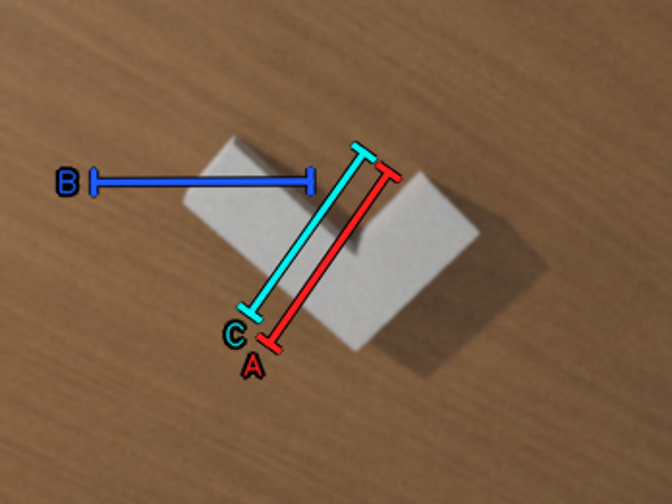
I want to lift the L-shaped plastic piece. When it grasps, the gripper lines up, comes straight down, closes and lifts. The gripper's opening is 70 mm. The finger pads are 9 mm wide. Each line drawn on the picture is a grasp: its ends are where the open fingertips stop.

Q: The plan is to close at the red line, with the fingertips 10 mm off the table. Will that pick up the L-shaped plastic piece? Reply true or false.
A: true
